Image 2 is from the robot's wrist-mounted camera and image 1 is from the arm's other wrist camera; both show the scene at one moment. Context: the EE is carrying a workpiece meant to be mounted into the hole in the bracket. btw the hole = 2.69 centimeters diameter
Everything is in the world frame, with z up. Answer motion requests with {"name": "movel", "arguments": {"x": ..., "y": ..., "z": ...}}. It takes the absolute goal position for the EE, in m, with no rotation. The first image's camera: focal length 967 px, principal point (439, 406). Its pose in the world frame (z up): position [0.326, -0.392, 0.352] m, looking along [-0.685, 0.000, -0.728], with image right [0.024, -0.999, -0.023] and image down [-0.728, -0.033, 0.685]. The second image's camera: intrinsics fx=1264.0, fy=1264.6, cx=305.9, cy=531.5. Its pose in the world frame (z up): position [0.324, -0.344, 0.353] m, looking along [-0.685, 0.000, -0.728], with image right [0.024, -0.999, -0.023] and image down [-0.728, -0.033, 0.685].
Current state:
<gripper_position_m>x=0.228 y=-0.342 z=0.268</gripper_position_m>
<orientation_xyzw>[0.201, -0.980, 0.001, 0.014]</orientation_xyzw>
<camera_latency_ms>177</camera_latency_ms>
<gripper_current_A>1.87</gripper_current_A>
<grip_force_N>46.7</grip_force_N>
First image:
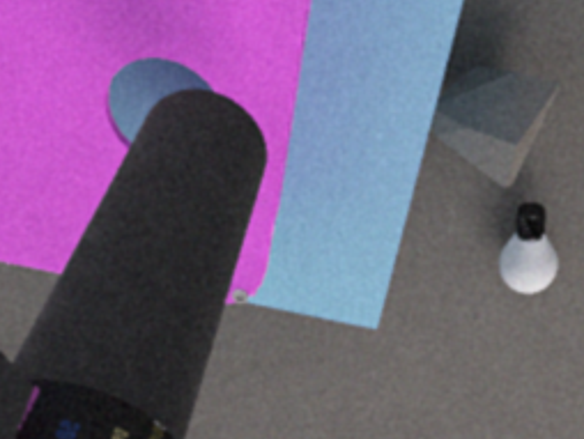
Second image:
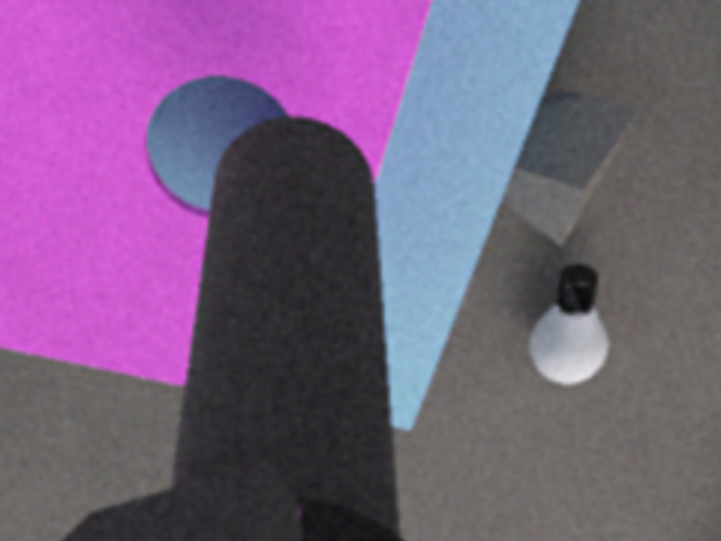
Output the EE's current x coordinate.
0.228 m
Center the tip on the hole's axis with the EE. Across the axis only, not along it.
{"name": "movel", "arguments": {"x": 0.226, "y": -0.329, "z": 0.268}}
